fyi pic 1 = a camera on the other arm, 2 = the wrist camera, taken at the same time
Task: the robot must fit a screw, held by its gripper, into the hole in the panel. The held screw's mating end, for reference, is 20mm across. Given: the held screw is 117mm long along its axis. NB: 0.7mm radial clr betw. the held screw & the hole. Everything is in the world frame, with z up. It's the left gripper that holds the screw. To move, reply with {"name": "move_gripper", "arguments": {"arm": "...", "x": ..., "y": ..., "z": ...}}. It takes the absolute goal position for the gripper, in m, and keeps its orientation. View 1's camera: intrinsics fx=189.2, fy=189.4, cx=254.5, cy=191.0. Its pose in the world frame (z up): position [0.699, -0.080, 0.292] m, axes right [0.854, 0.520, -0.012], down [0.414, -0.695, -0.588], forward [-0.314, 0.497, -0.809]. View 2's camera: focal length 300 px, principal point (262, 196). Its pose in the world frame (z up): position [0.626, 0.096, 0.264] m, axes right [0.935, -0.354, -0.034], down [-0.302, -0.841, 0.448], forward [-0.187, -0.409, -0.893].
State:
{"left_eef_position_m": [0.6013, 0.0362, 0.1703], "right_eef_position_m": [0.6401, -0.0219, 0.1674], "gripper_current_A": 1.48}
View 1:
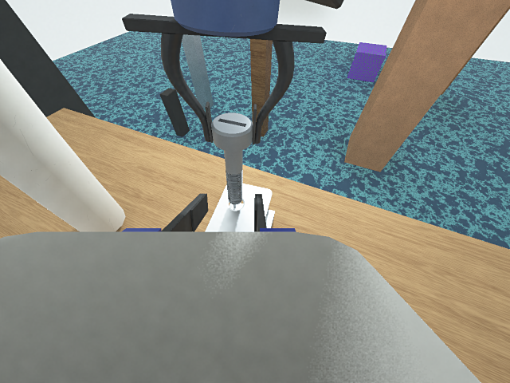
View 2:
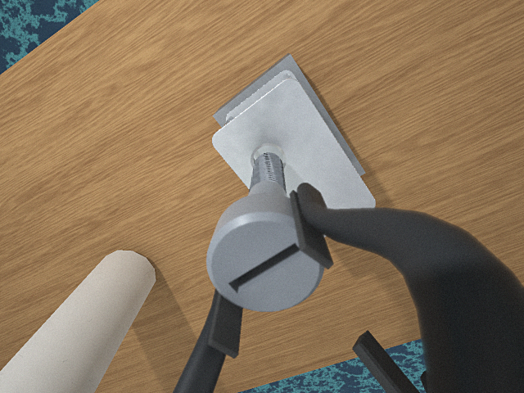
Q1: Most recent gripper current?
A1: 1.48 A
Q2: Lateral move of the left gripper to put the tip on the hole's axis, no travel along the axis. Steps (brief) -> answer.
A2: Now at [0.6013, 0.0362, 0.1703]
Move by [-0.0002, 0.0002, 0.0000]
x: 0.6013 - 0.0002 = 0.6011
y: 0.0362 + 0.0002 = 0.0364
z: 0.1703 + 0.0000 = 0.1703
Final answer: {"name": "move_gripper", "arguments": {"arm": "left", "x": 0.6011, "y": 0.0364, "z": 0.1703}}
